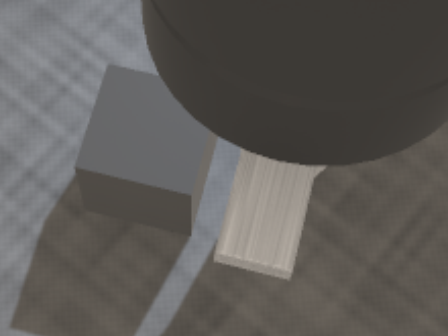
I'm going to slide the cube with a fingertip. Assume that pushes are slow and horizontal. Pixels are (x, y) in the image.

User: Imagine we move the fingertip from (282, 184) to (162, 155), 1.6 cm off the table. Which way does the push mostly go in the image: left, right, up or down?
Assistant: left

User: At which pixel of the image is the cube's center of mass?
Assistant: (150, 152)

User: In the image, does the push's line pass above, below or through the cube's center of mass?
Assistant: Through it

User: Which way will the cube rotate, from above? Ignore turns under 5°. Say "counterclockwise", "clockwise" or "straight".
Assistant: straight
